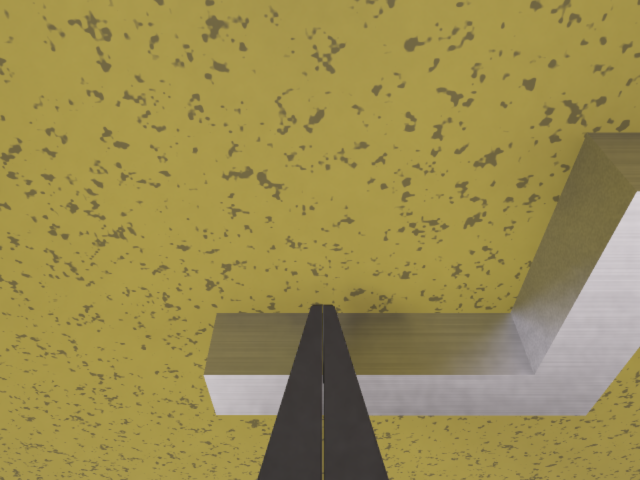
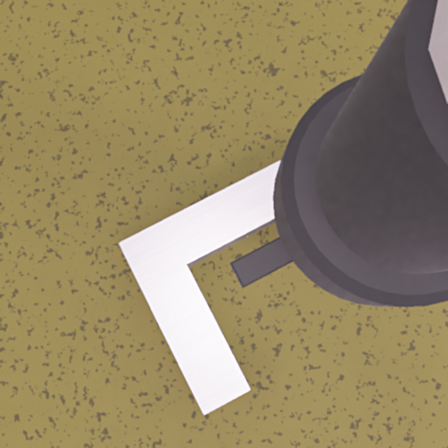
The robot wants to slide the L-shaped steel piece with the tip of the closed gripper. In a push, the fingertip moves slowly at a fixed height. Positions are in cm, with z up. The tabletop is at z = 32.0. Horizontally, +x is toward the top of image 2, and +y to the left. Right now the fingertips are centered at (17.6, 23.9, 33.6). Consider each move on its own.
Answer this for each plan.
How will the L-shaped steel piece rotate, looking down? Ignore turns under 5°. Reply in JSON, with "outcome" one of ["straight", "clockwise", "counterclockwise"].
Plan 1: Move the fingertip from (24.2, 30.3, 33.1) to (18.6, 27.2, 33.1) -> {"outcome": "clockwise"}
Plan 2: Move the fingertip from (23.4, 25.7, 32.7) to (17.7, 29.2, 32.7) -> {"outcome": "straight"}
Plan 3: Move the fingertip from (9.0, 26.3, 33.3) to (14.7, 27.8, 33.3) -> {"outcome": "straight"}
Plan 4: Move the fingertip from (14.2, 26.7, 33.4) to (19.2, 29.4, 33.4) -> {"outcome": "straight"}
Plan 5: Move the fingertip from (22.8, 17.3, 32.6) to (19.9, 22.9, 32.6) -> {"outcome": "straight"}
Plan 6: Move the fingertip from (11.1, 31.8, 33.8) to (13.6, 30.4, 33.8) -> {"outcome": "straight"}
